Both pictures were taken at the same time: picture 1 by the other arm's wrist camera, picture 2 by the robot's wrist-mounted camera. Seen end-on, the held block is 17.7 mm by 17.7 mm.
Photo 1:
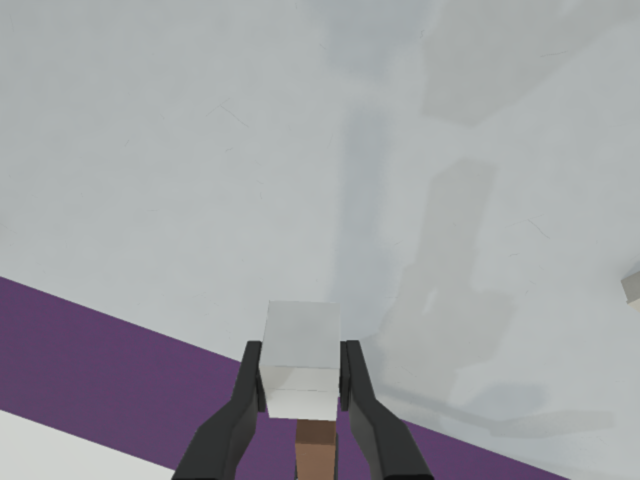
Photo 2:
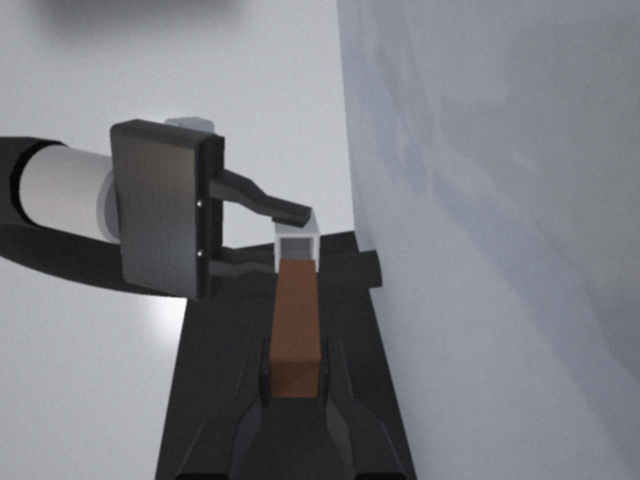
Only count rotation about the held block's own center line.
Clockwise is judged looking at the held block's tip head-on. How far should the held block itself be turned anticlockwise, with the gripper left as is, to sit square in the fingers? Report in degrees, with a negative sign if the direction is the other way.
0
